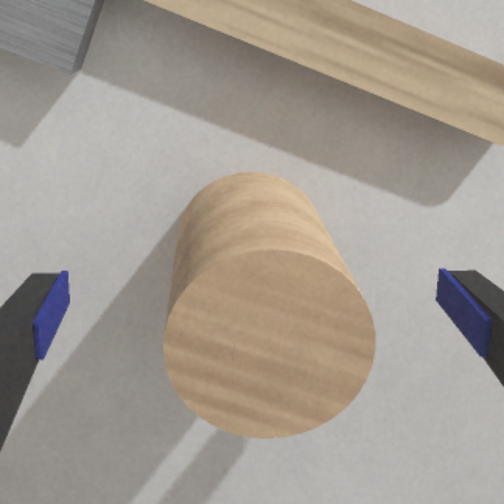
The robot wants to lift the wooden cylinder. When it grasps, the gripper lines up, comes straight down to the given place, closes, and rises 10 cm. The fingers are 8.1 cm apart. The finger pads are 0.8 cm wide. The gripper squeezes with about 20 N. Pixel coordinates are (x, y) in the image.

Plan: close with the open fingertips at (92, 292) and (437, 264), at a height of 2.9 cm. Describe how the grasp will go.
It's held firmly, and lifts cleanly.
